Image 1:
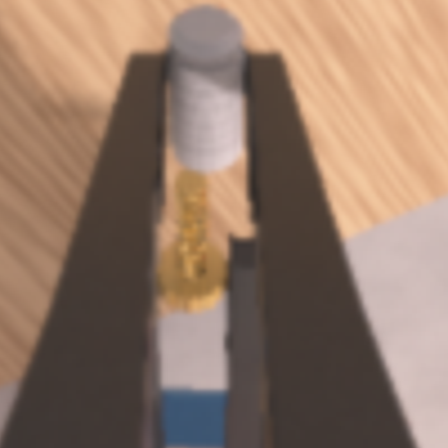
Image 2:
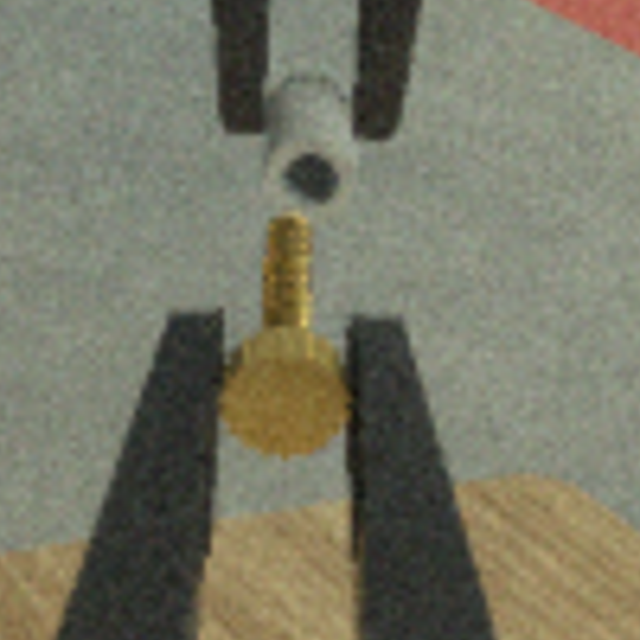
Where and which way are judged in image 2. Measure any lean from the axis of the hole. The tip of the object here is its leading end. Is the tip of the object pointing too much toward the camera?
Yes
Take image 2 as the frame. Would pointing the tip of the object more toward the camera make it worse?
Yes
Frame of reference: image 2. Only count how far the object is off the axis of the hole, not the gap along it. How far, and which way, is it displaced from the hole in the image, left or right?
2.5 mm left
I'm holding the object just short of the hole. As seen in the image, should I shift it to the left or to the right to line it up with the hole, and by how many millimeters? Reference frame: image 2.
To the right, 2.5 mm
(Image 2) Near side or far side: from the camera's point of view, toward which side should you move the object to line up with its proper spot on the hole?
Near side
